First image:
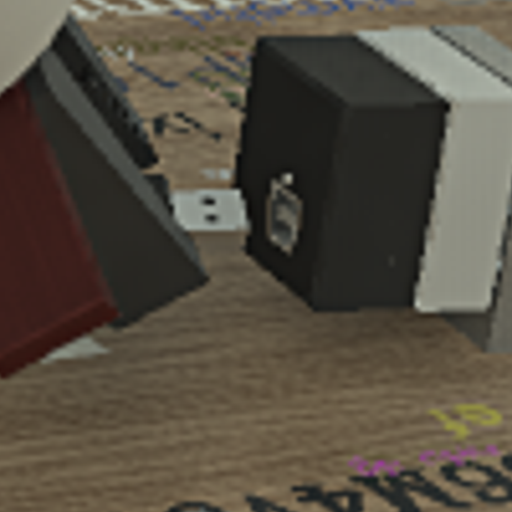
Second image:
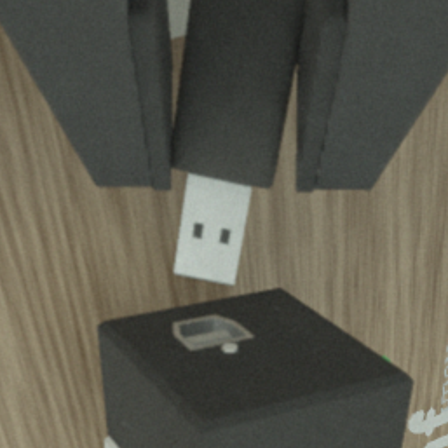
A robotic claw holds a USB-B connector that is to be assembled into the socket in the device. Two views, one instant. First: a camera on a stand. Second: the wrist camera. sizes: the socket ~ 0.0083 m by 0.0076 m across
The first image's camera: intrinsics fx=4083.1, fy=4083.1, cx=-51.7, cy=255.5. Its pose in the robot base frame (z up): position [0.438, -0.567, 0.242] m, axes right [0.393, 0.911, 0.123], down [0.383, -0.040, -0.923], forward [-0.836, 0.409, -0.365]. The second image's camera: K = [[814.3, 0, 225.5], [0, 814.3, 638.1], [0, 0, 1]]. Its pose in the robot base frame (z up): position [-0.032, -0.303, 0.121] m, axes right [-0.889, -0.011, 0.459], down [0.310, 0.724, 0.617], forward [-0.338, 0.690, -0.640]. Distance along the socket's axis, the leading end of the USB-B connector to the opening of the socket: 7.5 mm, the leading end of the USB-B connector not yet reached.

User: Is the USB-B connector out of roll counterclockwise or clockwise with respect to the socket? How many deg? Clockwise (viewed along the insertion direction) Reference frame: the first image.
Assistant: 28° clockwise

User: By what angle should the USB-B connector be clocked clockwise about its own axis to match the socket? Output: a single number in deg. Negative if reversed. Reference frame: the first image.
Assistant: -28

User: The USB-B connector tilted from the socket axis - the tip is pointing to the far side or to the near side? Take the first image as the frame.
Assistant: near side

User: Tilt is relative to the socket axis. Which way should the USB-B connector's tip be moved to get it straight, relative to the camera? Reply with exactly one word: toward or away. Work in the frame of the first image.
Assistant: away

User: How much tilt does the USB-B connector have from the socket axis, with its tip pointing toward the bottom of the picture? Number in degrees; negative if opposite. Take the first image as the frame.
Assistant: 1
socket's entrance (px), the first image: (283, 217)
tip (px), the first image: (241, 224)
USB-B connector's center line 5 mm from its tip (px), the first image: (210, 224)
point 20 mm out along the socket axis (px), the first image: (170, 222)
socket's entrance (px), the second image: (208, 331)
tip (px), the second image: (204, 276)
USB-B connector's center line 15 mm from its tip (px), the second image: (224, 149)
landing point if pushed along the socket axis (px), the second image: (204, 330)
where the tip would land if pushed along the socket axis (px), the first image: (283, 222)
